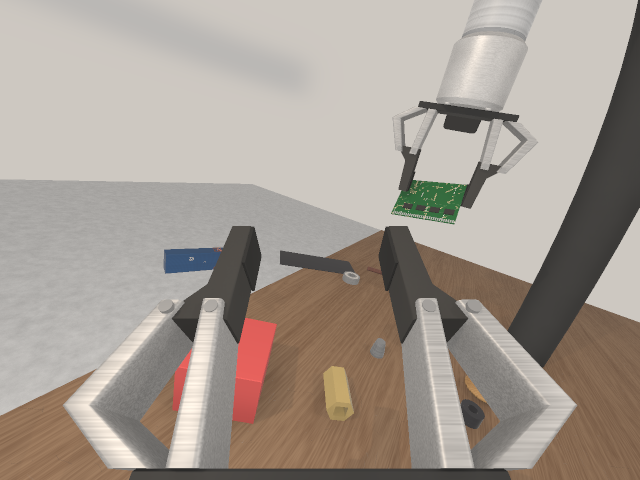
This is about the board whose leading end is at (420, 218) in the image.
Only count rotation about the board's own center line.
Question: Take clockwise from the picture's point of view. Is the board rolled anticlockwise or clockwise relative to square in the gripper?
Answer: Anticlockwise
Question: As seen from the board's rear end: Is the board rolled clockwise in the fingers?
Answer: Yes
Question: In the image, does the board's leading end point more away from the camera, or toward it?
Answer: Toward
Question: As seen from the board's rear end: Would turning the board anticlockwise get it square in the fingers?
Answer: Yes
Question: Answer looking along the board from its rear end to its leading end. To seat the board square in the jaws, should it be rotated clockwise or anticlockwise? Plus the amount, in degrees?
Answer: Anticlockwise, 13°
